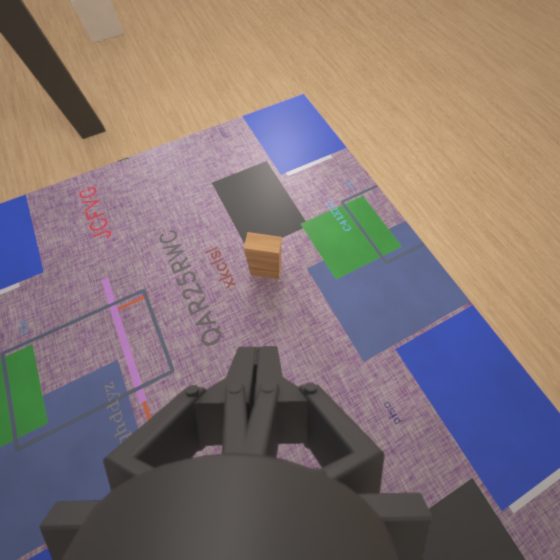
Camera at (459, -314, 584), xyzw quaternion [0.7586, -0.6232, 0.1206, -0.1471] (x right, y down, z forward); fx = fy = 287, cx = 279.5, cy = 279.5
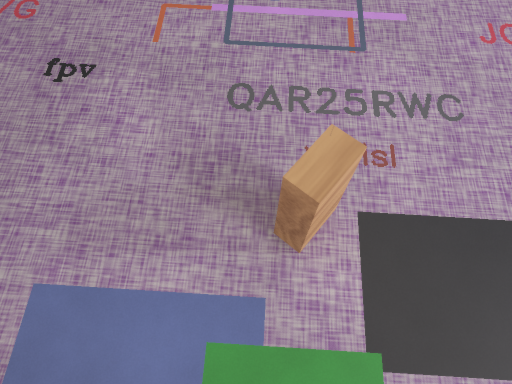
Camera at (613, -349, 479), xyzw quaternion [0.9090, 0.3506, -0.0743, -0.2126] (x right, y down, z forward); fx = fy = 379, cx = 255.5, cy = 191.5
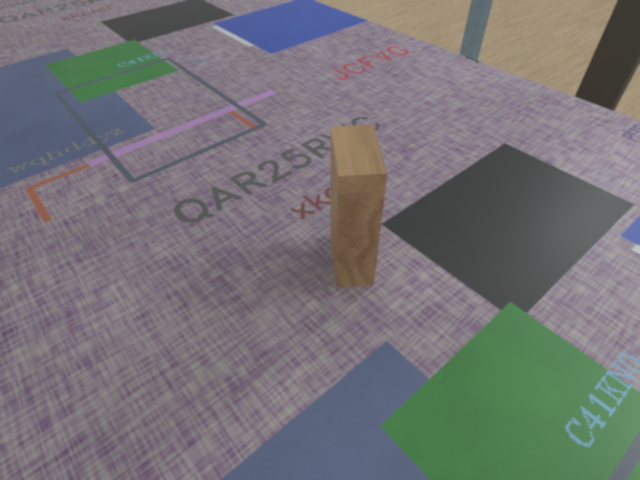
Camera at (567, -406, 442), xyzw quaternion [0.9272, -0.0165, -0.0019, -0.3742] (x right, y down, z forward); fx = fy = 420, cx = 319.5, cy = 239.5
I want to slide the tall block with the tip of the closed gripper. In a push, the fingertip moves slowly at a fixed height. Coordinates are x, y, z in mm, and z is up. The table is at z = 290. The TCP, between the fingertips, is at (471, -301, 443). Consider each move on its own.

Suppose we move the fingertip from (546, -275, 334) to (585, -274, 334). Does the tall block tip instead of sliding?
Yes.

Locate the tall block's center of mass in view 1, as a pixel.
(264, 257)

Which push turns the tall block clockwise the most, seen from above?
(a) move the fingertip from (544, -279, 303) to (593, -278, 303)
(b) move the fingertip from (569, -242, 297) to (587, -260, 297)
(b)

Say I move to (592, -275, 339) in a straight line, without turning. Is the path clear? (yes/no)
no

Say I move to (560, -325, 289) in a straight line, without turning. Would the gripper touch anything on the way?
Yes.
